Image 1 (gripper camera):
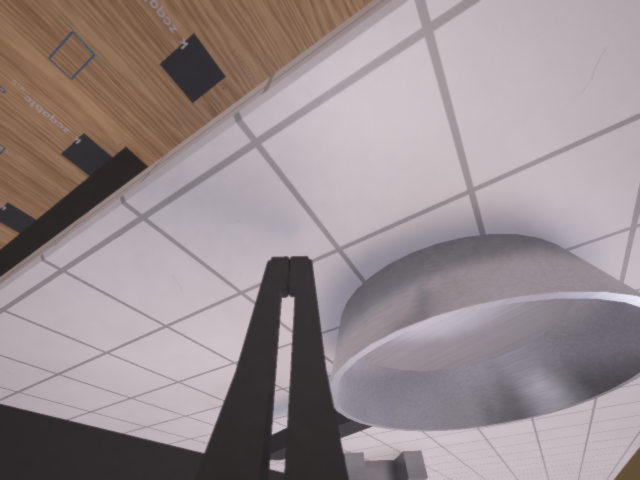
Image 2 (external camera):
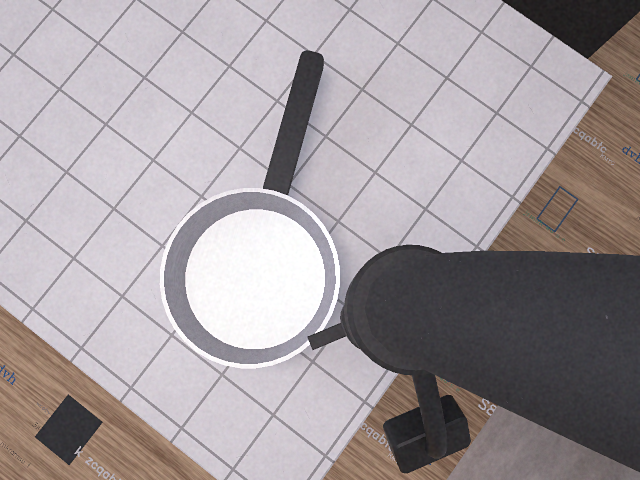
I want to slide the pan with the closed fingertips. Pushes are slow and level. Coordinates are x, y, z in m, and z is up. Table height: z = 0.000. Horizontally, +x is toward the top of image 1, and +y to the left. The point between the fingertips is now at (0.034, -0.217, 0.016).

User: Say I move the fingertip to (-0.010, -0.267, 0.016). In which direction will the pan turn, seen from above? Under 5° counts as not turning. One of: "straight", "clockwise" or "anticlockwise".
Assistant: straight

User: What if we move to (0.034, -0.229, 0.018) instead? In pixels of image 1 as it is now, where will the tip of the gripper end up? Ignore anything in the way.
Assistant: (320, 264)

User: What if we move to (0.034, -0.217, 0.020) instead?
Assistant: (289, 269)
